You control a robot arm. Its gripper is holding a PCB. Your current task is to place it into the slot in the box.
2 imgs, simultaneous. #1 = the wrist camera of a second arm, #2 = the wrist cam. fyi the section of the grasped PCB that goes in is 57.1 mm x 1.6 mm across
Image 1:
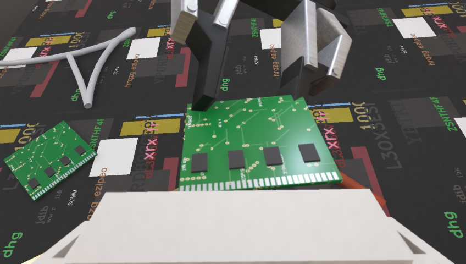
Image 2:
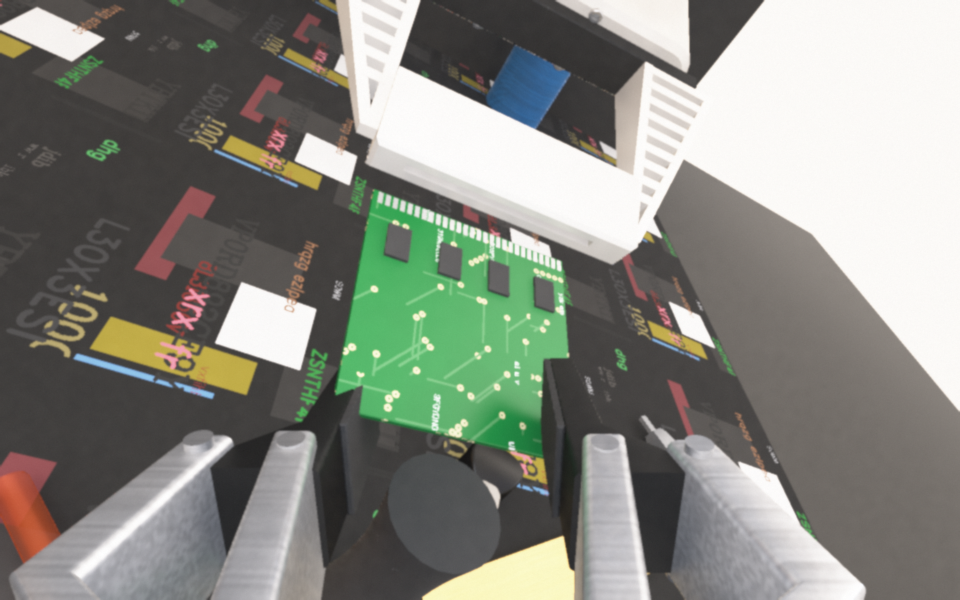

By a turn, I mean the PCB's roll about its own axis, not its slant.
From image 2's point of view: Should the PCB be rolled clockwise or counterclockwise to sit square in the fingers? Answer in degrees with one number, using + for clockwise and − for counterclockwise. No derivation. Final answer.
-29
